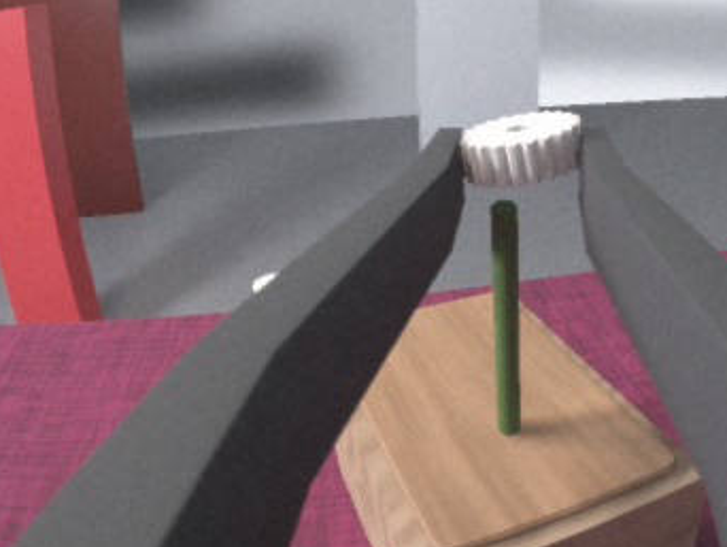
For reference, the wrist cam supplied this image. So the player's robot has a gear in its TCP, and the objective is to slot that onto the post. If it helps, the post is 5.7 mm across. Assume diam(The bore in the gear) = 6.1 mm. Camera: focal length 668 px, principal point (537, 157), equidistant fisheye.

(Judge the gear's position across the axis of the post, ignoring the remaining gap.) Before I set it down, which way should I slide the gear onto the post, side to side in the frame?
Left
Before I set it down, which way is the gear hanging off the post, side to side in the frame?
Right
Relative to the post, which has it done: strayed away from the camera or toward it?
away
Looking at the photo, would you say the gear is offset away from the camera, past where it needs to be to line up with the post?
Yes
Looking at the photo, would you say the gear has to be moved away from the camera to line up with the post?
No
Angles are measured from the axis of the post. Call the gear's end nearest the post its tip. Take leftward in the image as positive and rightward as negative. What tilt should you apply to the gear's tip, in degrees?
9°
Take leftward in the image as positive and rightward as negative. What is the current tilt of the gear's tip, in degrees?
-9°
